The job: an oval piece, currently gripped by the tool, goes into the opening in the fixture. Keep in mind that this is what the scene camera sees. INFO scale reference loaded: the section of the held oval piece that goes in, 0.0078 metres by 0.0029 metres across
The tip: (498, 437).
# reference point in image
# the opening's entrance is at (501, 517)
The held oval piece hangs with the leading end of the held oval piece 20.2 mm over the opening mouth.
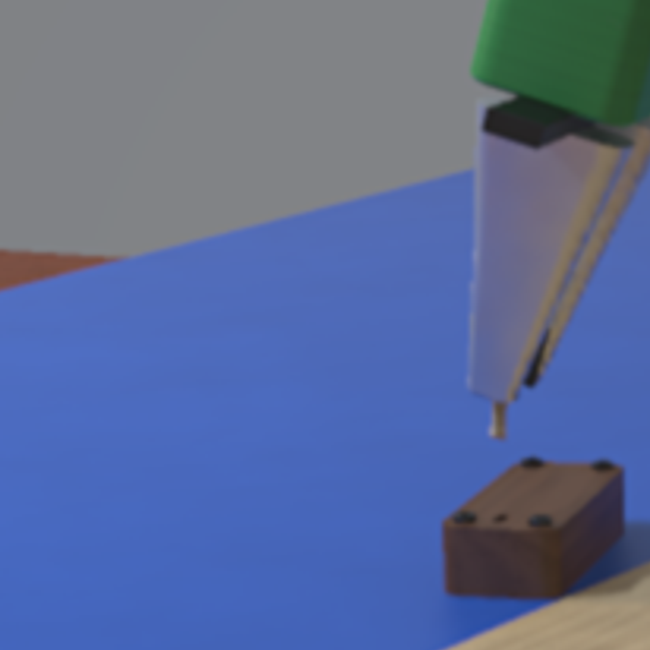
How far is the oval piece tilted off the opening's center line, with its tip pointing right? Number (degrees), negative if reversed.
-4

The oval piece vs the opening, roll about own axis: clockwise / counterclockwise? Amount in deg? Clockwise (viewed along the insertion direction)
Can't tell exactly from this view: probably between 33° clockwise and 13° counterclockwise. I'd look again from closer, or from another side.

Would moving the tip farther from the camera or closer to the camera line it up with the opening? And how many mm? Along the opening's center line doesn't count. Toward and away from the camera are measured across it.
Hard to tell from this view: probably between 3.0 mm closer and 10.0 mm farther. I'd look again from closer, or from another side.

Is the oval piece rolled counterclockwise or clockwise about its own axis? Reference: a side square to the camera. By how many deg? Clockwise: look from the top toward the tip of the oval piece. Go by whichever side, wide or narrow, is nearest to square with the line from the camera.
Unclear from this view: probably between 47° clockwise and 1° clockwise. I'd look again from closer, or from another side.

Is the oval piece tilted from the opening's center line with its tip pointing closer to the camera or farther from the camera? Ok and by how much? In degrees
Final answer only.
Closer, 21°

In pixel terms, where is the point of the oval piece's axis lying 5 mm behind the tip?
(499, 417)

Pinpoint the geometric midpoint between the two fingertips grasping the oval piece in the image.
(504, 387)

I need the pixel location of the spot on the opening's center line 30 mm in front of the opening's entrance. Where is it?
(497, 398)

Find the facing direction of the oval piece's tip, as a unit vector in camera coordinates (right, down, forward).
[-0.03, 0.99, -0.13]

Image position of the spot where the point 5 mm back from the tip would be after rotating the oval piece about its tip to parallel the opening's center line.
(497, 417)

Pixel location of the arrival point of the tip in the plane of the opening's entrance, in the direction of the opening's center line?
(501, 517)
